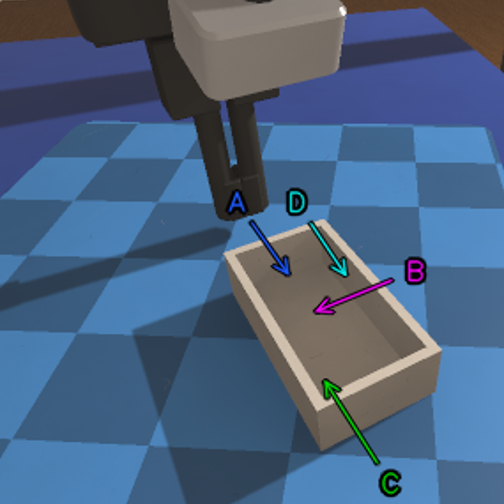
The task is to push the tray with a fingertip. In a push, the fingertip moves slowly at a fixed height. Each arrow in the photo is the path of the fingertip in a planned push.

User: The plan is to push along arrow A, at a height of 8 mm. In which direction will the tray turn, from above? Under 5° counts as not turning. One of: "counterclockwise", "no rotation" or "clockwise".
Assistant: no rotation
